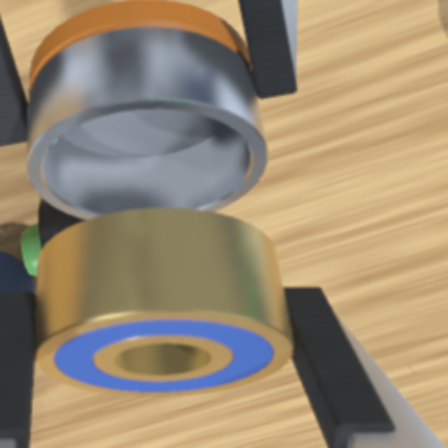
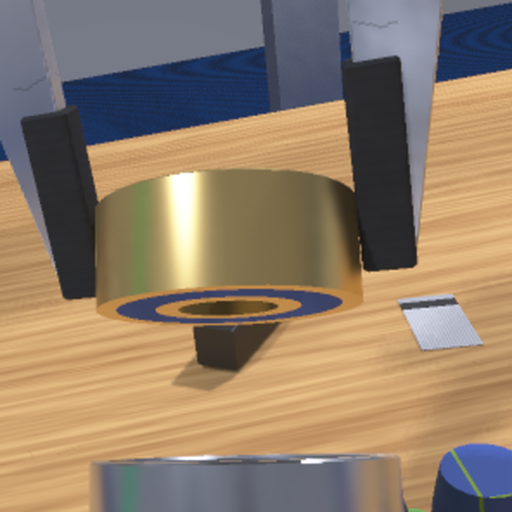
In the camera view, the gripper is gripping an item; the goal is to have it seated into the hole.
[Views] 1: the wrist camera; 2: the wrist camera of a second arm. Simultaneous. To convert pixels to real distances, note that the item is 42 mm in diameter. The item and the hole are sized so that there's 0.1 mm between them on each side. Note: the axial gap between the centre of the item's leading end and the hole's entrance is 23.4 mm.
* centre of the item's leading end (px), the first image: (155, 265)
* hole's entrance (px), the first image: (146, 171)
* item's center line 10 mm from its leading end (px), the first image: (159, 321)
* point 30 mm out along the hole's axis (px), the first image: (157, 315)
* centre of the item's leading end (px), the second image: (227, 308)
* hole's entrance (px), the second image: (240, 457)
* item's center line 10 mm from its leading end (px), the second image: (225, 247)
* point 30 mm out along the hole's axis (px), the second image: (232, 275)
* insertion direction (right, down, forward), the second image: [0.02, 0.98, -0.19]
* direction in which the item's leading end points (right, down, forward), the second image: [0.02, 0.98, -0.17]
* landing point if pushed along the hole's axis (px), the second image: (234, 458)
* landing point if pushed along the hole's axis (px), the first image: (146, 153)
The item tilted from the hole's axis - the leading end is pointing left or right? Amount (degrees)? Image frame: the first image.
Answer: 0°
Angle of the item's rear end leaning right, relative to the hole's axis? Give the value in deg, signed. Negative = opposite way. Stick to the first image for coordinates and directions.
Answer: 0
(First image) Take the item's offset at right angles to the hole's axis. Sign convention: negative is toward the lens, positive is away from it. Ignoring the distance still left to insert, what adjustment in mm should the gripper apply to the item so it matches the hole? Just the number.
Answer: 6.6
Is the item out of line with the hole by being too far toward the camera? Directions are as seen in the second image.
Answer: Yes
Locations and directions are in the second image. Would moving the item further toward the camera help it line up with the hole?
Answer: No
